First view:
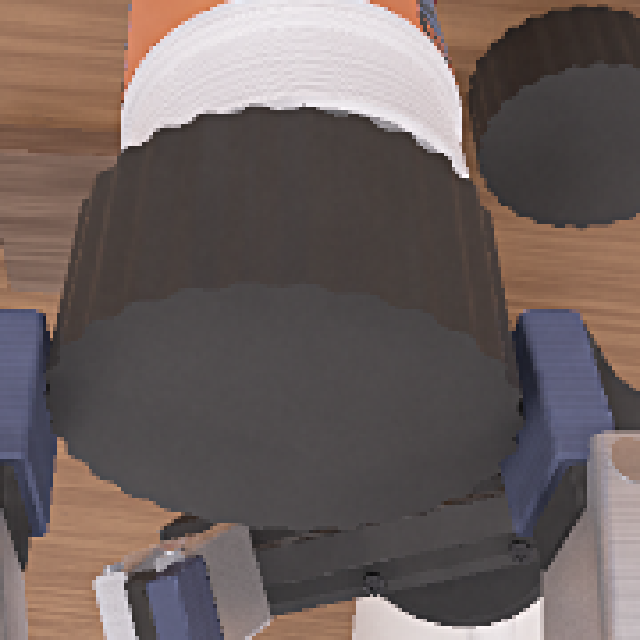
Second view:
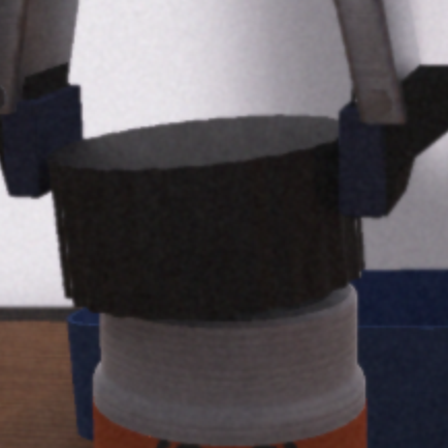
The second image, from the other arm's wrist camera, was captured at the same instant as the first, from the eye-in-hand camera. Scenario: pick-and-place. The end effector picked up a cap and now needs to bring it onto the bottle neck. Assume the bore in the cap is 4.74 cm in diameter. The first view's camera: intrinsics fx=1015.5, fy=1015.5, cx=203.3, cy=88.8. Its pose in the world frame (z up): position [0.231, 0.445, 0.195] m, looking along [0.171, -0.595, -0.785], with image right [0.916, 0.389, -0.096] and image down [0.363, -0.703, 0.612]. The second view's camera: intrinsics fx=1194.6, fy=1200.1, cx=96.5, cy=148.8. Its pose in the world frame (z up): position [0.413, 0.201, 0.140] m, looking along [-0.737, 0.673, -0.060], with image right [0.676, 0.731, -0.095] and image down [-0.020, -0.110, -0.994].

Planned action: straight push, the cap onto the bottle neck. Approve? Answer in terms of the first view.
Not yet. Swing the cap's tail end 5° to the right, pivoting on its leading end. Shift the cap 2.3 mm to the right and 1.2 mm toward the viewer. Then push it straight on.

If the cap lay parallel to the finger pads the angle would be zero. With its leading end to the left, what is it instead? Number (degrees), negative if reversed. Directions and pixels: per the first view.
-4

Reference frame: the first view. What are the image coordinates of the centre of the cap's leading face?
(282, 253)

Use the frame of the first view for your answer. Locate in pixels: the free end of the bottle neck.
(298, 232)

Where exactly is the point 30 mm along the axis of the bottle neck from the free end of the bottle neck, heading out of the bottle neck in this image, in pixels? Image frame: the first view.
(318, 444)

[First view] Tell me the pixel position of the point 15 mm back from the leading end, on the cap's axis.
(279, 354)

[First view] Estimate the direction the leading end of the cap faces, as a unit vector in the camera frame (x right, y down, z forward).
[0.08, -0.68, 0.73]

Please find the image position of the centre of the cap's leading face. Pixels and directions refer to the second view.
(212, 273)

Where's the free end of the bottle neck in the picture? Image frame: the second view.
(226, 286)

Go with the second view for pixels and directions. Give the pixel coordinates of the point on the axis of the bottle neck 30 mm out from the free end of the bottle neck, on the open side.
(224, 118)

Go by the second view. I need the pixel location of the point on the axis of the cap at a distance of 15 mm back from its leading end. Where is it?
(203, 191)

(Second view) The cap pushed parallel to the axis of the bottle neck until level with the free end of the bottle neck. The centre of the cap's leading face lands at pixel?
(212, 287)

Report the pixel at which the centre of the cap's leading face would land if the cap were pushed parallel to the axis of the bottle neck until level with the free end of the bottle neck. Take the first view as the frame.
(281, 239)

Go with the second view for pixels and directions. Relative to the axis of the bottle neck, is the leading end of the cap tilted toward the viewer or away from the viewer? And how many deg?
1° away
